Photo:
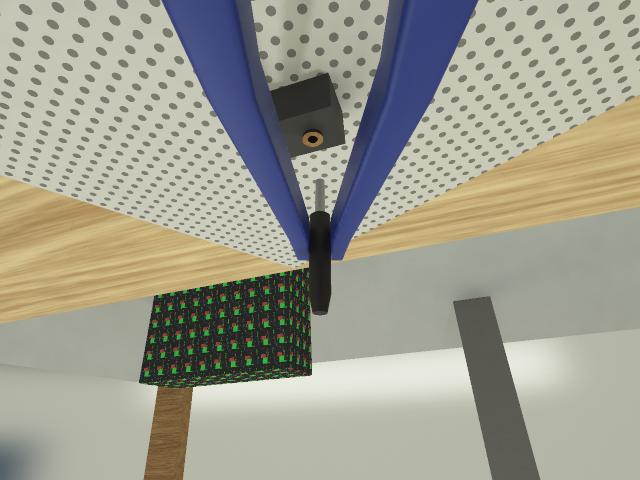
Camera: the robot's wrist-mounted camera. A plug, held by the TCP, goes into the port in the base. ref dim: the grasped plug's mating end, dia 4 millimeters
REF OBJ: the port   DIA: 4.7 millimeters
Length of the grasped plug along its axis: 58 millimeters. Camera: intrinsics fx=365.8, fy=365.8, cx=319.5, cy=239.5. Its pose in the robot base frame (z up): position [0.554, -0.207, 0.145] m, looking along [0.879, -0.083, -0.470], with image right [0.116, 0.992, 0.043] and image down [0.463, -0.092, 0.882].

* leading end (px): (320, 180)
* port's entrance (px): (312, 139)
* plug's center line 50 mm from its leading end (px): (320, 291)
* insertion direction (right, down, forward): [-0.04, -0.88, 0.47]
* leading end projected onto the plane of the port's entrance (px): (317, 135)
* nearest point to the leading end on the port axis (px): (314, 183)
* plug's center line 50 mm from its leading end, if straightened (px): (325, 291)
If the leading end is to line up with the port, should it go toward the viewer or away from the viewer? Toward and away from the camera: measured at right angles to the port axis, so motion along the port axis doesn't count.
away
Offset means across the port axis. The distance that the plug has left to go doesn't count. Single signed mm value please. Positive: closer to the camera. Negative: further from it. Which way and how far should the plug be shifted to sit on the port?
-2.1
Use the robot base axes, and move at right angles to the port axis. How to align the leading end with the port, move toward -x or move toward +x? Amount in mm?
+x, 1.9 mm
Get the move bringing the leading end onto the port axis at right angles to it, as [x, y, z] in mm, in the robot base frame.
[1.9, -2.5, 0.0]
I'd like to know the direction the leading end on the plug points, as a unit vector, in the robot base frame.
[0.00, 0.04, -1.00]
